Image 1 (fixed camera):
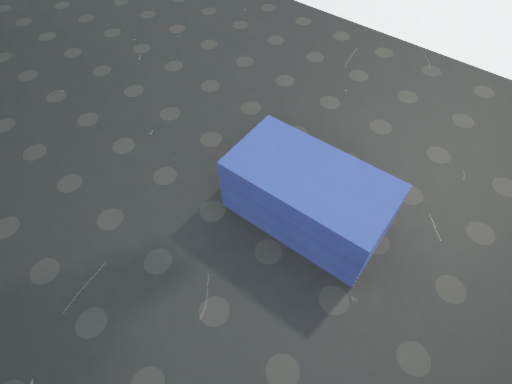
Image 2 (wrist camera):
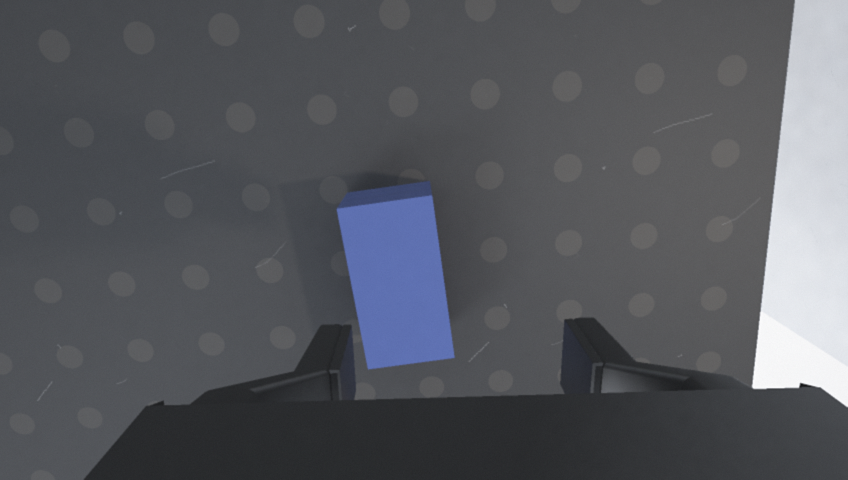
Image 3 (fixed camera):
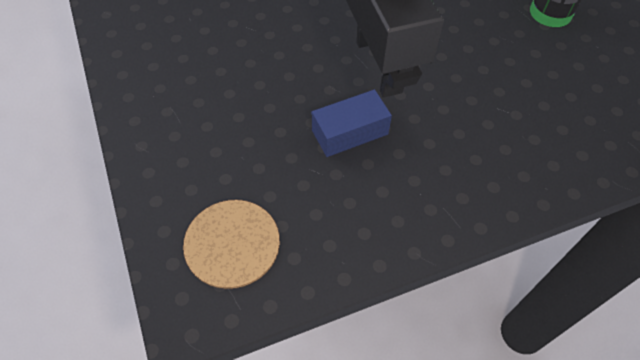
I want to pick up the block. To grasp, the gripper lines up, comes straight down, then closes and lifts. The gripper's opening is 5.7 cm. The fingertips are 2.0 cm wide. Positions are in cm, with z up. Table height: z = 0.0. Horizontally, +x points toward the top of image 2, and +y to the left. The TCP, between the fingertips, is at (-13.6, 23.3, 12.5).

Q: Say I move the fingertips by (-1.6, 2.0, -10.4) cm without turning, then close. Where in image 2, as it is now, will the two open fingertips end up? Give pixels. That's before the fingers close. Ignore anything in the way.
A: (339, 276) and (457, 272)

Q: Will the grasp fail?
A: No
